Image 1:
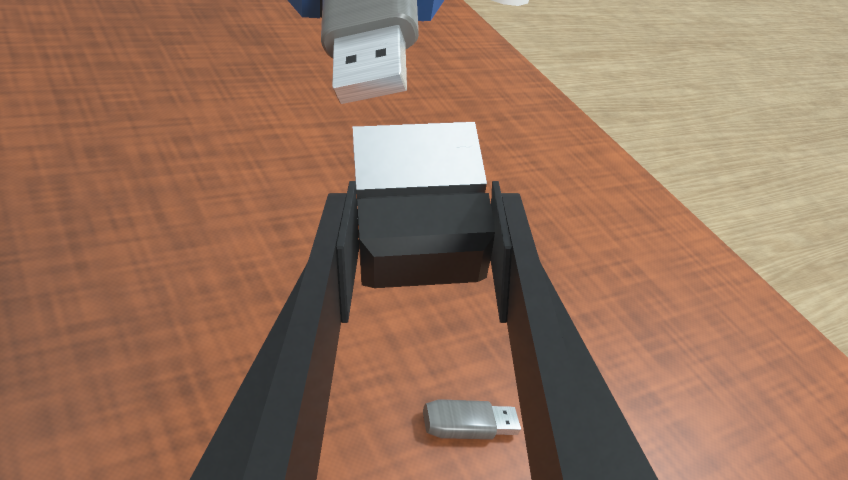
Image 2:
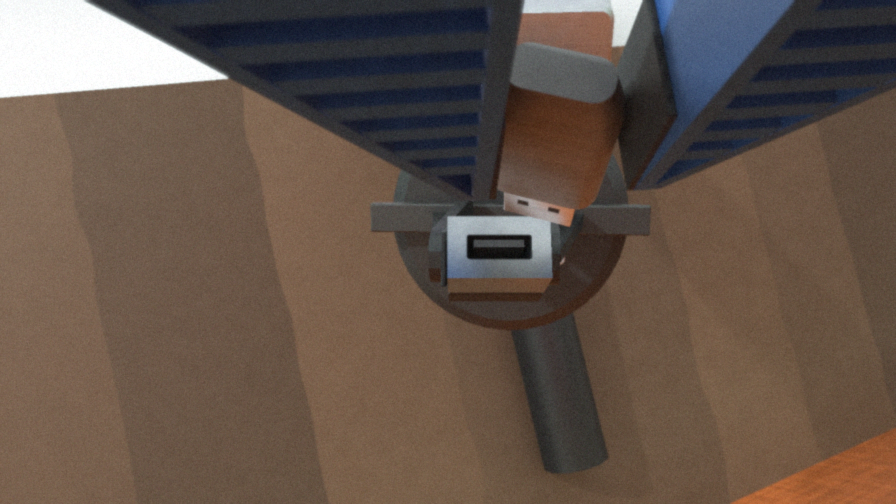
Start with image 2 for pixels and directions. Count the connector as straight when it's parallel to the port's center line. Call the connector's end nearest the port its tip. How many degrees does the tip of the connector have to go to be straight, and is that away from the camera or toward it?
2°, away from the camera

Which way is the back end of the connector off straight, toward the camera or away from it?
Away from the camera, by 2°.

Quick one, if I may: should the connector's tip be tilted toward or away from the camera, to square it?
Away

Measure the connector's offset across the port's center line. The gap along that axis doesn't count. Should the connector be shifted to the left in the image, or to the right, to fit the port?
It should be shifted to the left.

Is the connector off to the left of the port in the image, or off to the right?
It's off to the right.

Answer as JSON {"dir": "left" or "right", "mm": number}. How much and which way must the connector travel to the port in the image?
{"dir": "left", "mm": 5.0}

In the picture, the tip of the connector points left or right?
right

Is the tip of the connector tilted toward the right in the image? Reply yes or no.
yes

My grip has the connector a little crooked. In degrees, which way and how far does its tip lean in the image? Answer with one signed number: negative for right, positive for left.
-4°

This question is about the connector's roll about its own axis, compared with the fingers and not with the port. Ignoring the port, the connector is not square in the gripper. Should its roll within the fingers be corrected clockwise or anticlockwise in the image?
Anticlockwise

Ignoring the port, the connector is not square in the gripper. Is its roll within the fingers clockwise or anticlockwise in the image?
Clockwise

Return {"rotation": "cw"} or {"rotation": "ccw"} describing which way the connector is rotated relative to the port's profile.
{"rotation": "cw"}

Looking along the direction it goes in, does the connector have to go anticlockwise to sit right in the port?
Yes

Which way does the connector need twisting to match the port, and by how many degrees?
Counterclockwise, 17°

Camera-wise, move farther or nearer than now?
Nearer

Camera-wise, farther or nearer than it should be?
Farther
